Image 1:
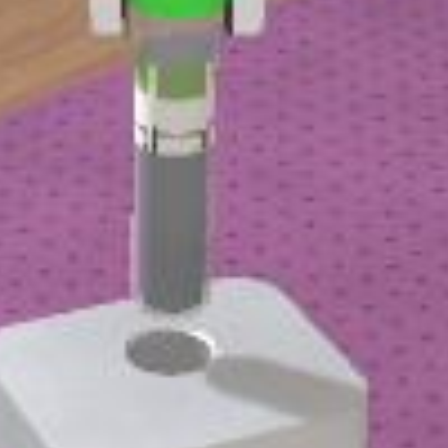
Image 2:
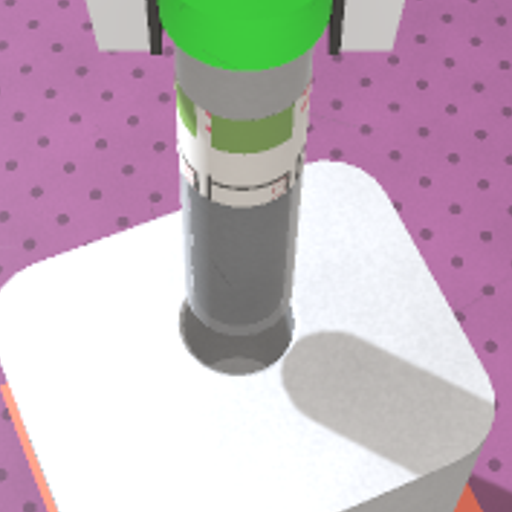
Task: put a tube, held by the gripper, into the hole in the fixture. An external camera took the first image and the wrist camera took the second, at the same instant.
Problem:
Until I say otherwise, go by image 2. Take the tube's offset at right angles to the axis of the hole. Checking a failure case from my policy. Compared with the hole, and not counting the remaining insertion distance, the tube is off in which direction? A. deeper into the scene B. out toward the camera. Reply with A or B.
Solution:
B

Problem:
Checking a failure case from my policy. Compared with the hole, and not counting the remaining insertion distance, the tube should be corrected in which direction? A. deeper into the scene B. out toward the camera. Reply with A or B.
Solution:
A

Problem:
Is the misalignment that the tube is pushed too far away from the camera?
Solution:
No
